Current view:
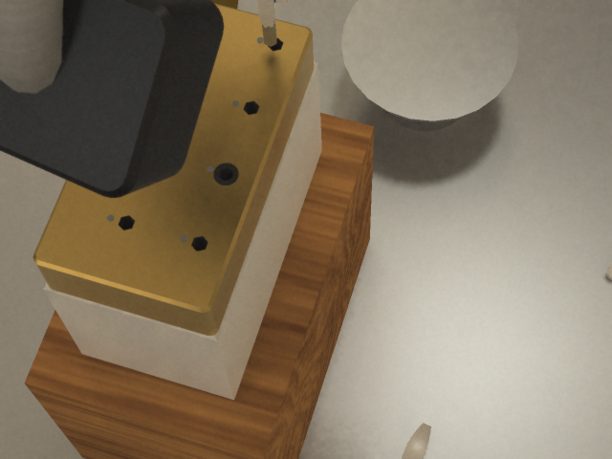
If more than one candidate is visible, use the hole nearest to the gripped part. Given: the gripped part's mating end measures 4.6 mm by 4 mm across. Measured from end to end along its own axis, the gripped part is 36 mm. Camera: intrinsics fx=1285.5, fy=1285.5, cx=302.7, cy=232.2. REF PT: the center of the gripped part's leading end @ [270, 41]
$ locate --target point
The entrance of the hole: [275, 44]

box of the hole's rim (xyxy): [268, 38, 282, 50]
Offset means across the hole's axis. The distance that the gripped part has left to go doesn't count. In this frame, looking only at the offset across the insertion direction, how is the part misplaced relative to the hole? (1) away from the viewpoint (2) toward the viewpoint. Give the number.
2
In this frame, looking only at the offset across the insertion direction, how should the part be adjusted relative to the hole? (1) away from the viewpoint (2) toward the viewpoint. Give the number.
1
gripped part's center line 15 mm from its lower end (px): [267, 14]
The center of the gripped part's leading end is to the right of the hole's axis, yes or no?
no
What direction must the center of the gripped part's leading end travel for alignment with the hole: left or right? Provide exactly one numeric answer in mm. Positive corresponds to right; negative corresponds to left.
+1.4
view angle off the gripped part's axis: 32.4 degrees
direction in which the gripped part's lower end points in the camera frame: [0.03, 0.40, 0.91]
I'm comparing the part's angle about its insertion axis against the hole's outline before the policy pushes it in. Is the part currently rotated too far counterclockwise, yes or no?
Yes.
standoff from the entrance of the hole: 5.2 mm
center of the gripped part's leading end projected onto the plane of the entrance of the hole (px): [271, 50]
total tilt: 0.1 degrees
